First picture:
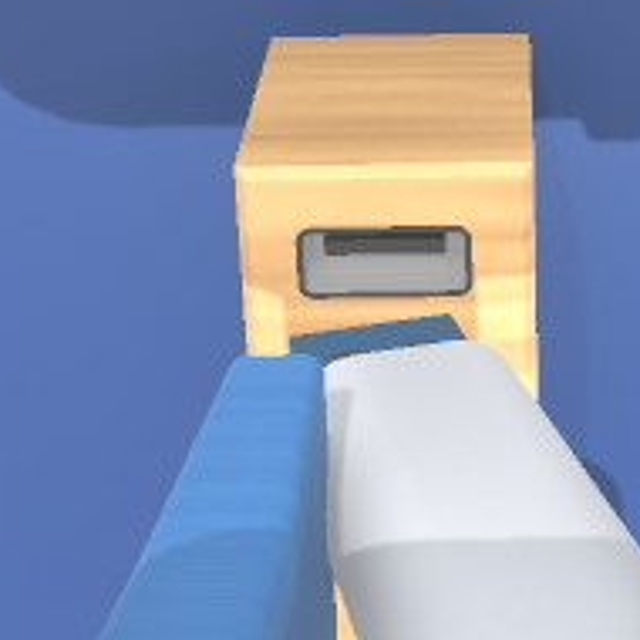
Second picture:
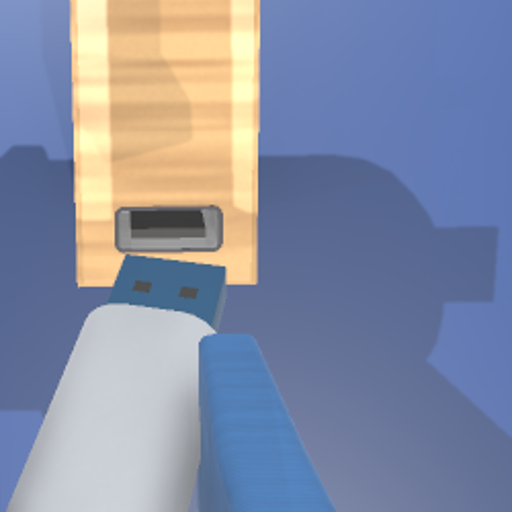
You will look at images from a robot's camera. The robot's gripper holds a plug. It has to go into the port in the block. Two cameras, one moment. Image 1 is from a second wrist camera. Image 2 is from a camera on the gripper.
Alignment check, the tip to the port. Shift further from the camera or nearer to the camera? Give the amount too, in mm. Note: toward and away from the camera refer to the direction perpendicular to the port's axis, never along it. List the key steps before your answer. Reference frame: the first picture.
The first picture: tip at (372, 353), port at (384, 262)
The second picture: tip at (175, 274), port at (168, 229)
Let g be the gap along the axis, d the offset away from the first picture's camera, and s the offset to the right in the first picture
s ≈ -0.1 mm
In the first picture it looks 6.4 mm out along the axis: 0.52 g + 0.85 d = 6.4
In the second picture it looks 5.2 mm out along the axis: 0.4 g - 0.88 d - 0.25 s = 5.2
Solving: g = 12.6 mm, d = -0.2 mm
So: 0.2 mm further
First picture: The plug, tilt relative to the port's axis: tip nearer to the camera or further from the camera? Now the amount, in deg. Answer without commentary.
14 degrees further
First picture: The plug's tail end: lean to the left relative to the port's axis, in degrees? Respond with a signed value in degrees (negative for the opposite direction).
-13
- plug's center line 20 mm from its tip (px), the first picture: (433, 471)
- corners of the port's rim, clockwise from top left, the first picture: (301, 234), (464, 231), (466, 290), (305, 292)
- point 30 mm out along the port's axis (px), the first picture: (355, 516)
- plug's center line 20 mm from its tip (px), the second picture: (136, 396)
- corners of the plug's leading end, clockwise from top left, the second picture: (125, 252), (227, 265), (226, 296), (126, 283)
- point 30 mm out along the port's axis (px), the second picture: (186, 349)
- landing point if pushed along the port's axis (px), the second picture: (169, 230)
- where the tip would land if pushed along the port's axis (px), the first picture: (383, 260)
